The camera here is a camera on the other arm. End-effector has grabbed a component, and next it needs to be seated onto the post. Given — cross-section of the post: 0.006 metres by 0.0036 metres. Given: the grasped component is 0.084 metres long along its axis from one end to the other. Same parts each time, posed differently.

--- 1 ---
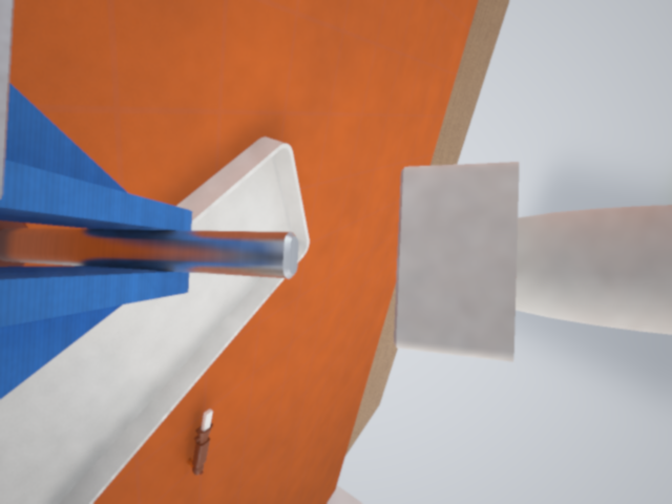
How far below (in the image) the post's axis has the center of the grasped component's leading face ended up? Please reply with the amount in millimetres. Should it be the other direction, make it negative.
0.0
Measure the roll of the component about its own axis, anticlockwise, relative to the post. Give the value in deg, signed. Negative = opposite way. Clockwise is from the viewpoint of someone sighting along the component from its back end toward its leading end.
0
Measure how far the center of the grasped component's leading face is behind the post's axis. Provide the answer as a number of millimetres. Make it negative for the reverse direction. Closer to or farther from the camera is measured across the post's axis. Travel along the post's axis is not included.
0.0
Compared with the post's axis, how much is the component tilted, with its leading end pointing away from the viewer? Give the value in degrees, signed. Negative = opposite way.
0
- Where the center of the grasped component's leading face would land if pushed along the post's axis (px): (294, 255)

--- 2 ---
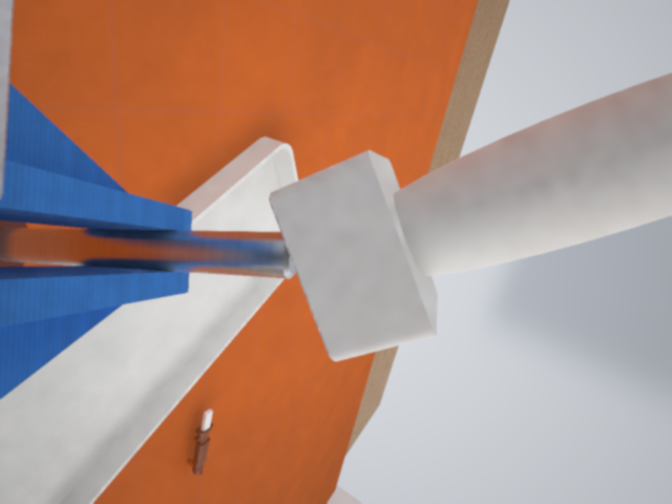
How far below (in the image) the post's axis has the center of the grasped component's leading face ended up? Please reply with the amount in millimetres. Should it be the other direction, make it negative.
1.0
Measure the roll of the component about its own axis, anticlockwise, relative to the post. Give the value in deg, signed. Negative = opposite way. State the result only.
14
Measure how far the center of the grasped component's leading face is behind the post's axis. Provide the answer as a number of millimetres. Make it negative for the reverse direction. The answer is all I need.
-3.4
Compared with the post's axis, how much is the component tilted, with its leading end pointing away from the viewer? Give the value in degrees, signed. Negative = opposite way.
-1
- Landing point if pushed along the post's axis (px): (280, 263)

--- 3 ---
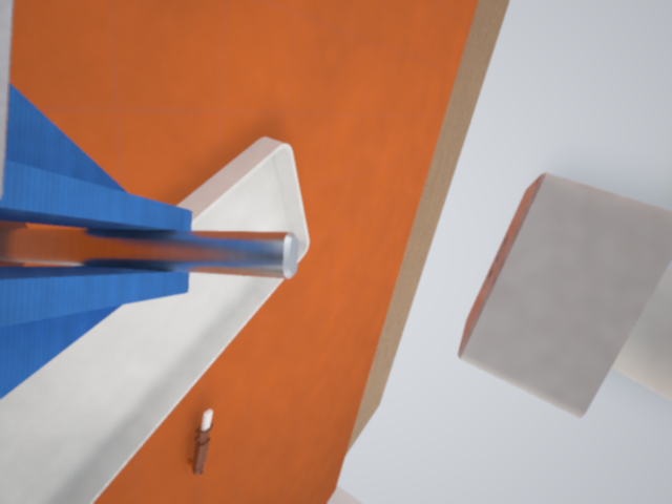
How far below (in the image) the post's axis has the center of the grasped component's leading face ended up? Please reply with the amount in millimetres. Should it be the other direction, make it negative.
0.0
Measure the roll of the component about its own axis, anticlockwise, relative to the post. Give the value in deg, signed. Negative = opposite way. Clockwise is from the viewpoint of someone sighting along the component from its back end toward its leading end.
8
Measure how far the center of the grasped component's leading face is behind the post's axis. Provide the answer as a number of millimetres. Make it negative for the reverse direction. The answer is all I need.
-1.2
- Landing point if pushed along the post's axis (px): (289, 254)

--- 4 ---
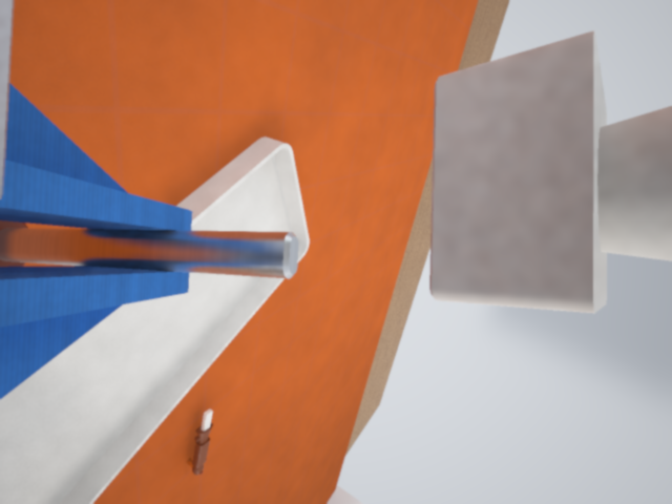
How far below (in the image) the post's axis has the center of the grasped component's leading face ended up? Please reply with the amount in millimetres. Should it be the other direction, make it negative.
-6.0
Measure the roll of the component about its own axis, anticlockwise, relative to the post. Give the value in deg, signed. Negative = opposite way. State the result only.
0
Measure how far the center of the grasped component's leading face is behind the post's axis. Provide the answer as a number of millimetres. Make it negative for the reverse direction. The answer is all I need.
-6.3
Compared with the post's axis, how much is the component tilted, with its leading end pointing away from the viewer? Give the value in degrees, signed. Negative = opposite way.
17
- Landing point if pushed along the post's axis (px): (269, 204)
